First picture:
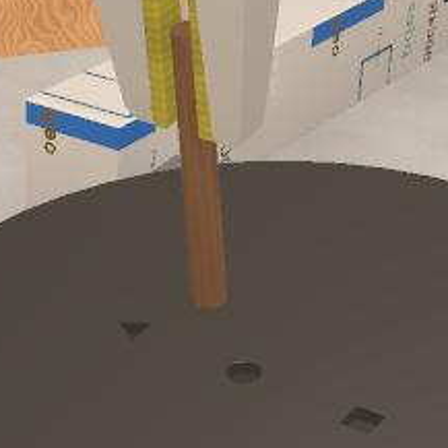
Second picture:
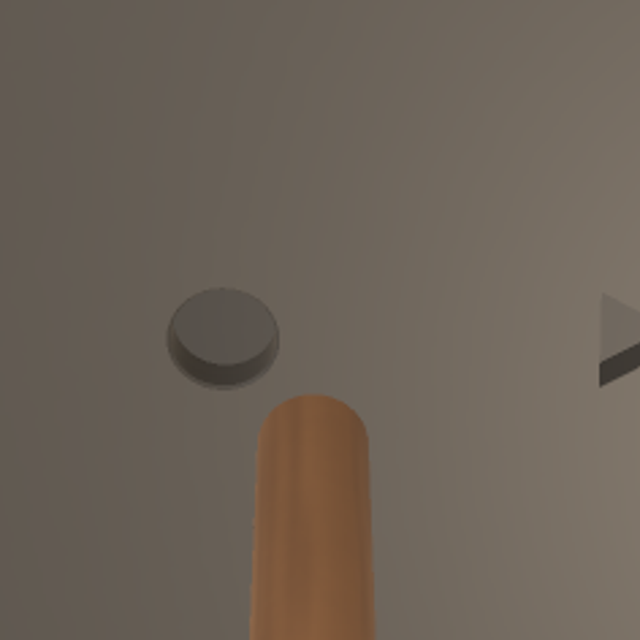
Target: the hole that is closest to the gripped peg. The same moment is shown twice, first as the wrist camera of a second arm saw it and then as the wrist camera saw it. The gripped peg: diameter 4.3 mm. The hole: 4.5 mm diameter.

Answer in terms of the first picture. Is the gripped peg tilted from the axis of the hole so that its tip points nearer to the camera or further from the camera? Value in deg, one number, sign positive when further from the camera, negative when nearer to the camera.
1
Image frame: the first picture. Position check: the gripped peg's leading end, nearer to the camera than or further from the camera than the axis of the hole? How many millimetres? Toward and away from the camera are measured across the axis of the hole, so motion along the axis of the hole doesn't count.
Further, 1.2 mm
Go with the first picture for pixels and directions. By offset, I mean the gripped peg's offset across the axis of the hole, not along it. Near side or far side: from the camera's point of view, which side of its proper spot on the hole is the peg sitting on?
Far side
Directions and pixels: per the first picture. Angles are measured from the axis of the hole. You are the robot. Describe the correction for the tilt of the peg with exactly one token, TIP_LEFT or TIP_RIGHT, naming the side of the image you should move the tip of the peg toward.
TIP_LEFT
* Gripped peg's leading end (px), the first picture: (209, 298)
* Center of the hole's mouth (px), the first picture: (243, 372)
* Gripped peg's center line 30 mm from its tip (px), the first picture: (193, 81)
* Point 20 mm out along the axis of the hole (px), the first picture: (240, 235)
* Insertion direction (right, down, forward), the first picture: [0.09, 0.83, 0.56]
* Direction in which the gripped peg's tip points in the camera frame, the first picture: [0.12, 0.81, 0.57]
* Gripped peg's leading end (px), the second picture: (313, 445)
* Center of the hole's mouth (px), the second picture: (223, 339)
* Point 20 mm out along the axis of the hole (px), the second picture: (200, 627)
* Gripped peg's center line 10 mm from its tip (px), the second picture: (312, 591)
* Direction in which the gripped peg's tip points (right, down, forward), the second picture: [0.00, -0.21, 0.98]
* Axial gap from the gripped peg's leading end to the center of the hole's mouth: 10.4 mm
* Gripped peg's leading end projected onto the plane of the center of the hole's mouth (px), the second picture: (315, 311)
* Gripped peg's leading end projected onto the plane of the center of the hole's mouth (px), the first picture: (212, 367)
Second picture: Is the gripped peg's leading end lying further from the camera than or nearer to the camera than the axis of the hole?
Nearer
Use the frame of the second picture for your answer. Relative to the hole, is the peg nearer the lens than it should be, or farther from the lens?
Nearer
